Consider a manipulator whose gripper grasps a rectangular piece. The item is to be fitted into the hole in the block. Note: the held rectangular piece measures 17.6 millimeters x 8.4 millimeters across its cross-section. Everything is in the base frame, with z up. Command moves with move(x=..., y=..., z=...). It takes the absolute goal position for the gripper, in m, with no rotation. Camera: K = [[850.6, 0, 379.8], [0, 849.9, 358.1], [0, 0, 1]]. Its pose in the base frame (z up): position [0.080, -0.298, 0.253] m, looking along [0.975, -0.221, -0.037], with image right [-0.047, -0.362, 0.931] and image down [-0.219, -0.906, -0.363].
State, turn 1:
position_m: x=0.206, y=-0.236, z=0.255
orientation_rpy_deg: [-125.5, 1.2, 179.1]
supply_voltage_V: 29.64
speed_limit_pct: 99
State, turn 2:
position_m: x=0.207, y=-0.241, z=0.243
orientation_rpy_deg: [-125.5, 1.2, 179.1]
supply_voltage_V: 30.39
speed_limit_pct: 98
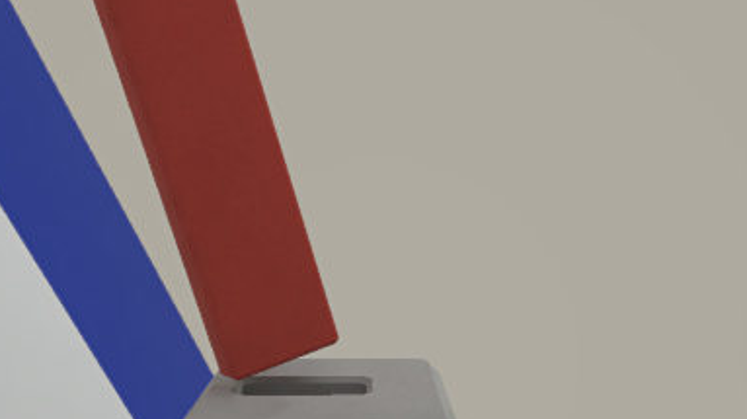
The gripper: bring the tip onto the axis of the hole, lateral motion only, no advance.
move(x=0.204, y=-0.242, z=0.246)

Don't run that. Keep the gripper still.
move(x=0.207, y=-0.241, z=0.243)
